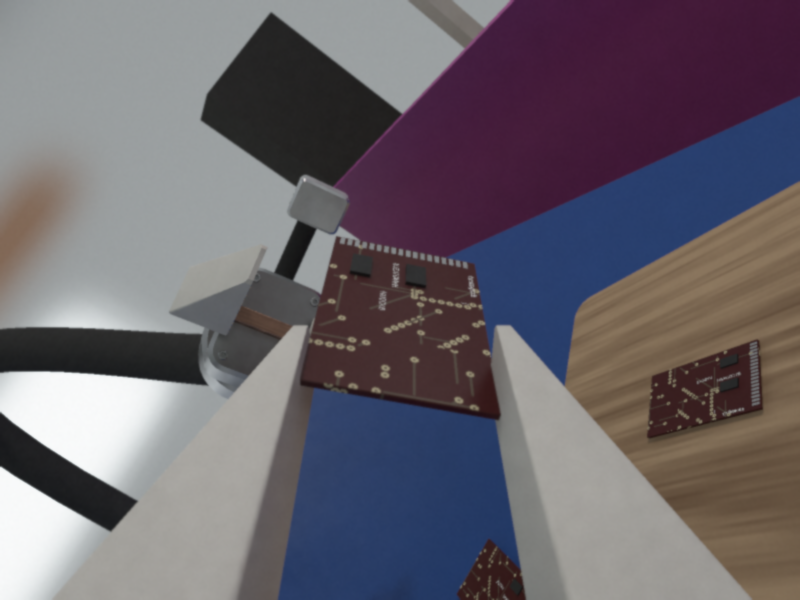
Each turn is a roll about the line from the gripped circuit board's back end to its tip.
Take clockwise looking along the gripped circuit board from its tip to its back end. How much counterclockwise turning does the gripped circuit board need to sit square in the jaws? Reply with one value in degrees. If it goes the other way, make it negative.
-12
